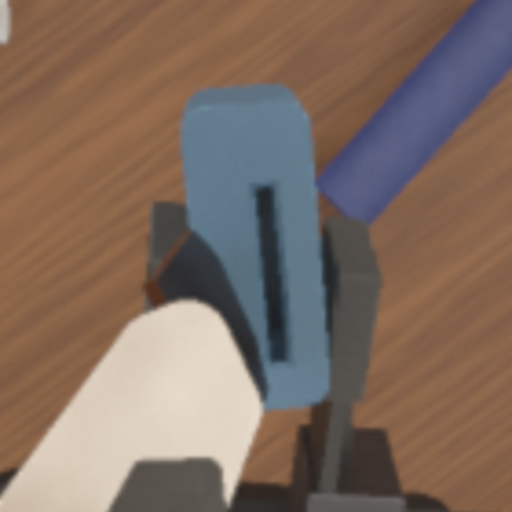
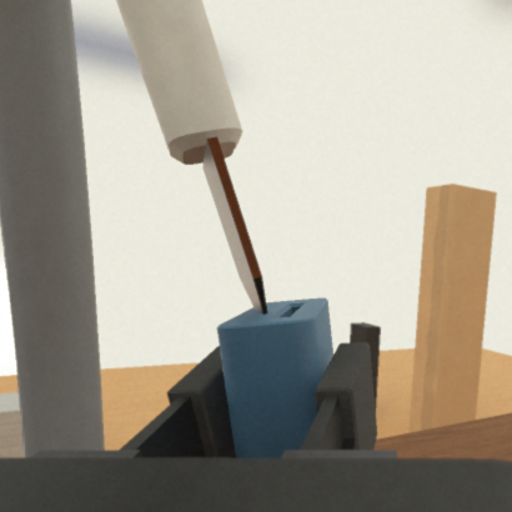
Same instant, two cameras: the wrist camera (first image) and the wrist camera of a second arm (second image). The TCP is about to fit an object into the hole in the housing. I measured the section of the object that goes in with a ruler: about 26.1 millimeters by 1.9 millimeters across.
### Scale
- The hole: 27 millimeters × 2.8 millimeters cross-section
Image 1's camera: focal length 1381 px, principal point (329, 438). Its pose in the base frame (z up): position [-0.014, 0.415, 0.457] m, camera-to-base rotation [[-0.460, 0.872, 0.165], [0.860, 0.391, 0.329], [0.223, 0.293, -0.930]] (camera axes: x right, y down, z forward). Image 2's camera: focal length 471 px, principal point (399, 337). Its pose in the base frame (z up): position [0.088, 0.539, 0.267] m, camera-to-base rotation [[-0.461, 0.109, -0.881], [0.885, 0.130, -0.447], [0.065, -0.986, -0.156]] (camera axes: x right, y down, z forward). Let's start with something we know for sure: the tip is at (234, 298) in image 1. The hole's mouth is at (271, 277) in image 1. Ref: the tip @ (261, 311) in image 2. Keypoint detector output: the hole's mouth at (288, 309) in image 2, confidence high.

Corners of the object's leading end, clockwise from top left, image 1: (212, 257), (218, 254), (256, 337), (251, 340)
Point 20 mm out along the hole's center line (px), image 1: (277, 308)
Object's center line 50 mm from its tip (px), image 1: (169, 418)
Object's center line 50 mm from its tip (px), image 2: (182, 74)
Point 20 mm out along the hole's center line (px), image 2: (278, 221)
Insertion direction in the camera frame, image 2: [0.08, 0.98, 0.18]
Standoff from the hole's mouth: 0 mm
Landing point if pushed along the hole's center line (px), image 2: (261, 313)
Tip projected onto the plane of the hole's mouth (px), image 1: (234, 297)
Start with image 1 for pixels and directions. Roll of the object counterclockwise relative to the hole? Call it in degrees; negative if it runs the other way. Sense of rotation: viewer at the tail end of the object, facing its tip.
19
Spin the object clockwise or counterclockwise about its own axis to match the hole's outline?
Clockwise
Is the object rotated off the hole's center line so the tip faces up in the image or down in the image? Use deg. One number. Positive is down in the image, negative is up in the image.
-3
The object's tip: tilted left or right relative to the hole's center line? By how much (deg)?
Right, 10°
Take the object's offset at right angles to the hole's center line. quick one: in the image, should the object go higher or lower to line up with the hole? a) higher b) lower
a
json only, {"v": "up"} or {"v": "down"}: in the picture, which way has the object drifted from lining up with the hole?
{"v": "down"}
